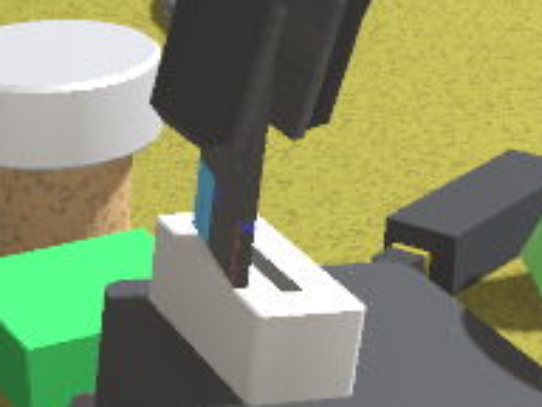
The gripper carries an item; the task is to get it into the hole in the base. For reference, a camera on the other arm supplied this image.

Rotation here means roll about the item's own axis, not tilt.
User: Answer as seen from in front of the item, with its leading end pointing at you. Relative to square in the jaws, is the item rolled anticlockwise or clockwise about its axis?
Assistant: anticlockwise
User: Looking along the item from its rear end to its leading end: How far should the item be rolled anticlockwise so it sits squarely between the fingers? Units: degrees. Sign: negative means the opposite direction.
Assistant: 30
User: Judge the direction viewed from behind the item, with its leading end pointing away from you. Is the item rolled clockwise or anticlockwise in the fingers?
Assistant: clockwise
